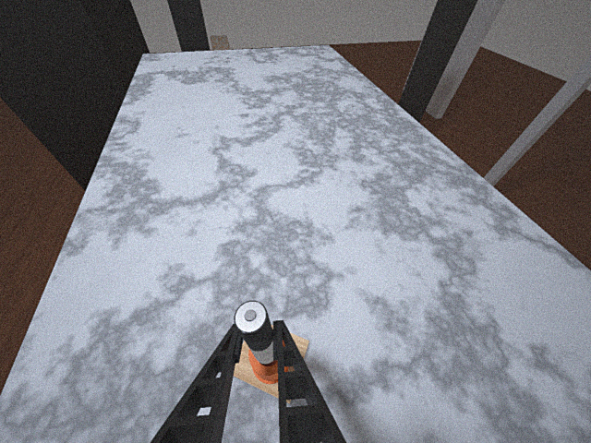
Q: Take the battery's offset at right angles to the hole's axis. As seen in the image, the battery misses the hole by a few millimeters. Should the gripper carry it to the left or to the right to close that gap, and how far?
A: To the right, 1 mm

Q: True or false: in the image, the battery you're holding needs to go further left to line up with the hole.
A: False

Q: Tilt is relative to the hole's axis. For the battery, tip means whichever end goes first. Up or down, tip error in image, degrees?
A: Down 4°

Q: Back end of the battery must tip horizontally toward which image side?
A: Right

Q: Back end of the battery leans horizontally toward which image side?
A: Left
